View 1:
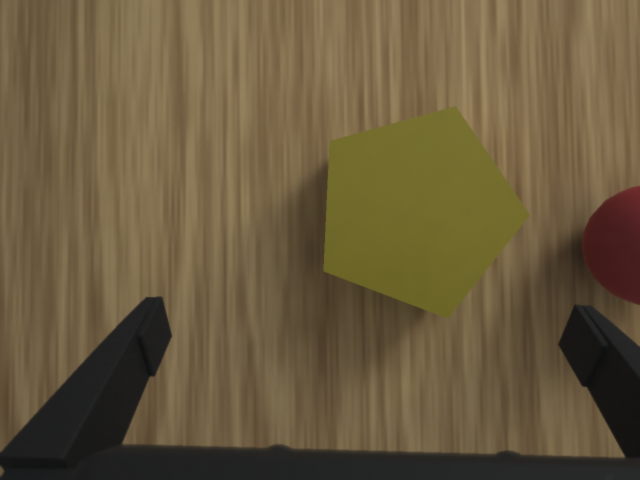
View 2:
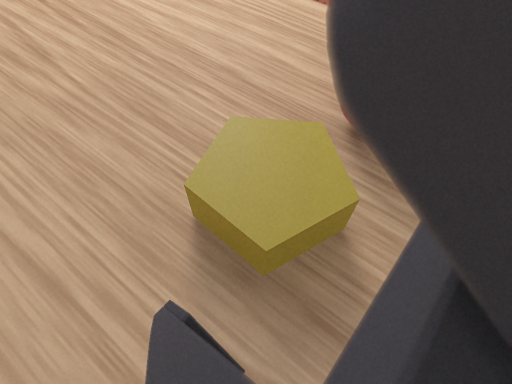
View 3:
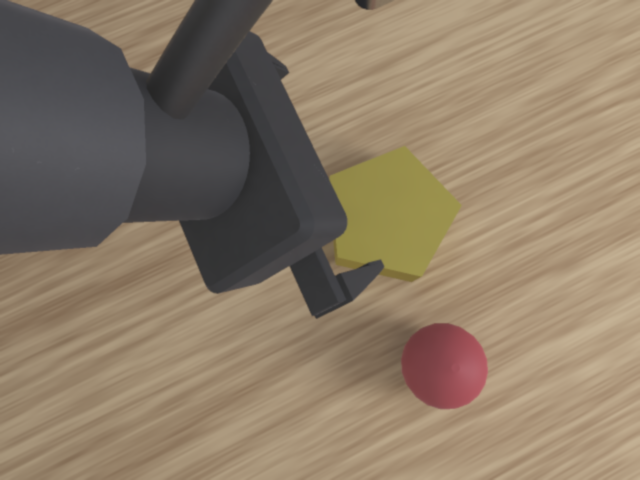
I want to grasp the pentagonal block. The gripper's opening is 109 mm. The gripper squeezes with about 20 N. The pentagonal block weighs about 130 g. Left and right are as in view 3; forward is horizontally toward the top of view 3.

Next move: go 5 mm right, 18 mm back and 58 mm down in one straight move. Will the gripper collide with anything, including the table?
No.
